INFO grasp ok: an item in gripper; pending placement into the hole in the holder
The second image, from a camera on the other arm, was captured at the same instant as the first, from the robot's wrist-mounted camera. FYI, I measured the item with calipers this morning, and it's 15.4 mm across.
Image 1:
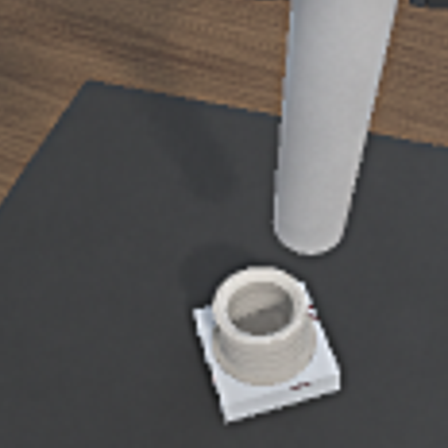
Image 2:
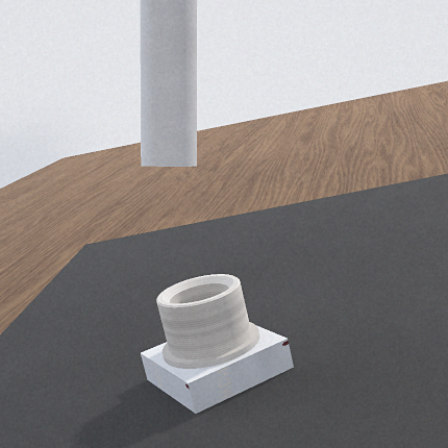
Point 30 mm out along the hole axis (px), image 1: [250, 224]
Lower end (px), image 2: [168, 166]
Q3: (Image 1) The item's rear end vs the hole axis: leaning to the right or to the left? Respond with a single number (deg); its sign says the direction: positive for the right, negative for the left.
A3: 4
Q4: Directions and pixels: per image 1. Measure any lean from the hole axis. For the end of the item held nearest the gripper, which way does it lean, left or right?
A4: right
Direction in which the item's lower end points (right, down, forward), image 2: [-0.01, 0.99, 0.10]
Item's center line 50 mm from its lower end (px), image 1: [330, 88]
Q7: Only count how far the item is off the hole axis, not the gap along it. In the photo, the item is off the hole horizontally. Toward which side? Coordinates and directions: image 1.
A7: The right side
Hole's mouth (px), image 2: [197, 289]
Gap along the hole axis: 0.0325 m
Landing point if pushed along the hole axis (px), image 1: [312, 308]
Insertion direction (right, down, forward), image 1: [0.00, 0.73, 0.68]
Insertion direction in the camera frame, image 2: [0.22, 0.95, 0.24]
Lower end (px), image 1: [309, 221]
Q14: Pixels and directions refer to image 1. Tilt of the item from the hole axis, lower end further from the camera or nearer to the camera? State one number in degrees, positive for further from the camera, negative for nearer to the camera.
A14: 15
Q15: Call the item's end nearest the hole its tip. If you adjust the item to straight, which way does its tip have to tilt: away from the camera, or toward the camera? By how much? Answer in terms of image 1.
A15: Toward the camera, 15 degrees
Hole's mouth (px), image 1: [259, 304]
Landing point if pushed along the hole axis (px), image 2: [195, 275]
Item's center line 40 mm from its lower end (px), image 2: [168, 17]
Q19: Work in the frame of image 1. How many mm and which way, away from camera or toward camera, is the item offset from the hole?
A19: 2.5 mm toward the camera.
